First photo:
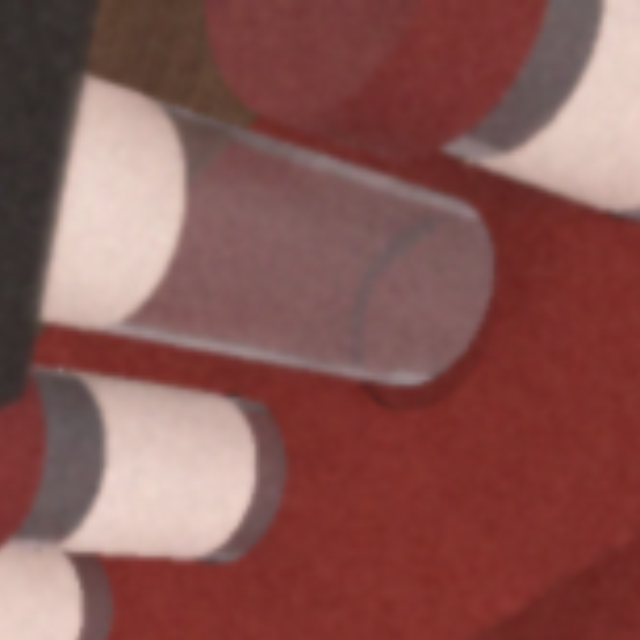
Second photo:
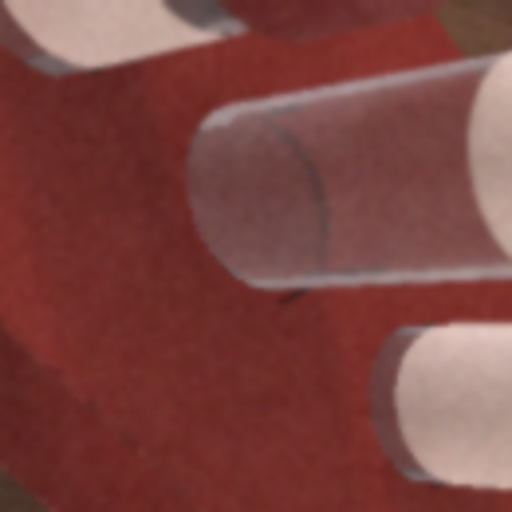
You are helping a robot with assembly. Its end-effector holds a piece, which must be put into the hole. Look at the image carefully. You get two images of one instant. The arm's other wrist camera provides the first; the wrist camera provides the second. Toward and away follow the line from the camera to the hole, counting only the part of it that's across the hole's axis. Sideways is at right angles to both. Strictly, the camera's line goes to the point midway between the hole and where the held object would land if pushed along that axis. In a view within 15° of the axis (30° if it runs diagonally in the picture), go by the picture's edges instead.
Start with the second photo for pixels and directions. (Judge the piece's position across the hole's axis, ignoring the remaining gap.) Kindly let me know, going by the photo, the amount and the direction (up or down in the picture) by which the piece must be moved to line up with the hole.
Down, 0.7 mm

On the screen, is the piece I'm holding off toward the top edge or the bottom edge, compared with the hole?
top

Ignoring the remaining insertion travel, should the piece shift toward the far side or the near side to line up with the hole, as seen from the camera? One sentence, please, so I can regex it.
It should shift toward the far side.

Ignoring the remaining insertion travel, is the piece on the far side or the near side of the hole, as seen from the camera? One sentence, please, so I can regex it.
It is on the near side.
